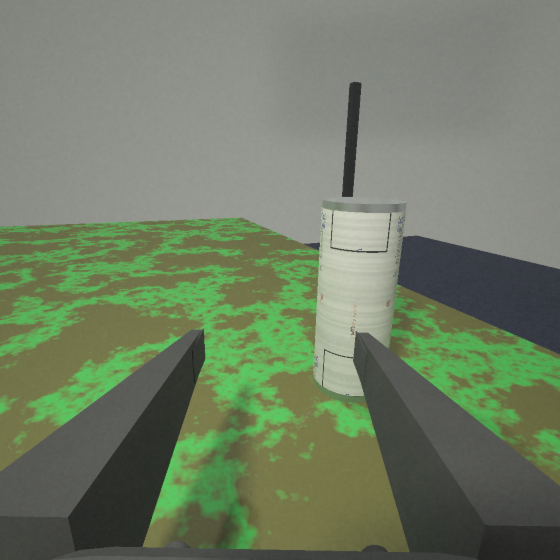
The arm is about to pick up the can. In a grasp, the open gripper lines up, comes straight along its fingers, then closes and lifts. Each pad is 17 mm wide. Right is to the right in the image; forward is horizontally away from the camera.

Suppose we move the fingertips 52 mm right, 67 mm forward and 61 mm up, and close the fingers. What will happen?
It's held firmly, and lifts cleanly.

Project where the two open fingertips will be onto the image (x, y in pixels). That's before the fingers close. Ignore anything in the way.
(302, 209) and (421, 211)

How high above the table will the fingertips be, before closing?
128 mm

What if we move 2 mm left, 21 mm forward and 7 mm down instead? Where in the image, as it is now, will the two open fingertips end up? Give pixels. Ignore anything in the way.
(209, 337) and (342, 340)

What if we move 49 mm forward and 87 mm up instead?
(214, 165) and (349, 167)

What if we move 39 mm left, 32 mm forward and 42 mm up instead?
(142, 248) and (278, 250)

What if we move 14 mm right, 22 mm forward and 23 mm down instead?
(238, 362) and (368, 364)

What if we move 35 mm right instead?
(274, 344) and (423, 347)

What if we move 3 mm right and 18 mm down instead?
(211, 375) and (356, 377)

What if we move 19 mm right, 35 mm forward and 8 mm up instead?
(248, 304) and (375, 307)

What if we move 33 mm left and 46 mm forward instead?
(167, 308) and (287, 310)
